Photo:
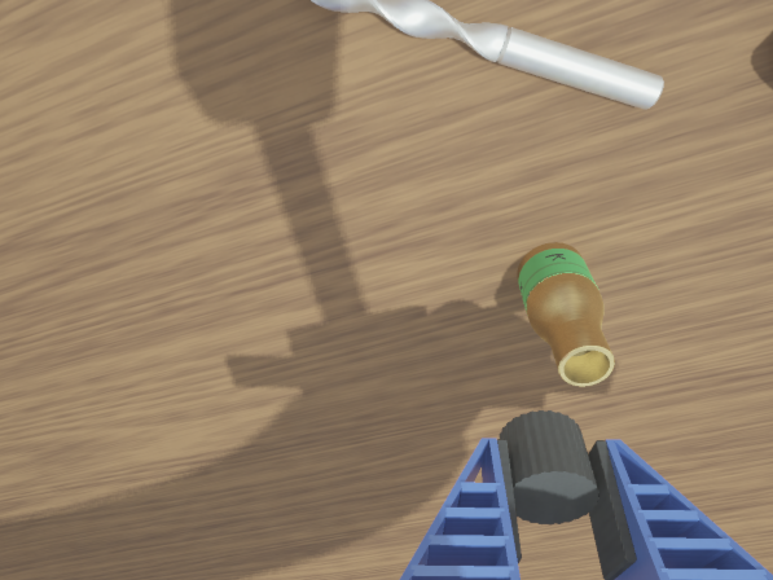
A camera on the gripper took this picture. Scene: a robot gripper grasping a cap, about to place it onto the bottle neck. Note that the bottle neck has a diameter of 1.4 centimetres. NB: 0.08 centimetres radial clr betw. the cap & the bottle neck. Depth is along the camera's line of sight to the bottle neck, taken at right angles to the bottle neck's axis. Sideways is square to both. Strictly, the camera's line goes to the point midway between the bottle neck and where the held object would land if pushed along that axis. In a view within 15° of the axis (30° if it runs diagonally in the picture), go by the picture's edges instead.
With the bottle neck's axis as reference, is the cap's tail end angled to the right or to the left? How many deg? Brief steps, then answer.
Leading end at (539, 438)
10 mm back along its center line: (546, 473)
If it were straight, that would be at (547, 473)
The difference has a component of 0.8 px to the left
At about 4.57 px/mm, that's 0.8 / 4.57 = 0.2 mm
Its tail end leans asin(0.2 / 10) = 1° that way, so its leading end points to the right
Answer: Left, 1°
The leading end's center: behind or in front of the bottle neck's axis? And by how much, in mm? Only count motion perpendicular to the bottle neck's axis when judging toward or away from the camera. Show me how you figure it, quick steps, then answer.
Leading end at (539, 438), bottle neck at (586, 367)
Gap along the axis ≈ 16.7 mm
Pushed straight on, it lands at (527, 388)
Its miss has a component of 6.1 px away from the viewer
Scale that way ≈ 2.76 px/mm
Offset = 6.1 / 2.76 = 2.2 mm
Answer: Behind, 2.2 mm
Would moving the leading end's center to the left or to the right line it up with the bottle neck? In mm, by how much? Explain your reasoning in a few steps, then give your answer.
Leading end at (539, 438), bottle neck at (586, 367)
Gap along the axis ≈ 16.7 mm
Pushed straight on, it lands at (527, 388)
Its miss has a component of 62.4 px to the left
Scale that way ≈ 3.97 px/mm
Offset = 62.4 / 3.97 = 15.7 mm
Answer: Right, 15.7 mm
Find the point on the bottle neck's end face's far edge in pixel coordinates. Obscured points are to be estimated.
(591, 385)
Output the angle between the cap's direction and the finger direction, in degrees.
13°
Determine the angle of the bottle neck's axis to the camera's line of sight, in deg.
45°
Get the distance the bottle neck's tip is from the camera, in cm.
13.9 cm
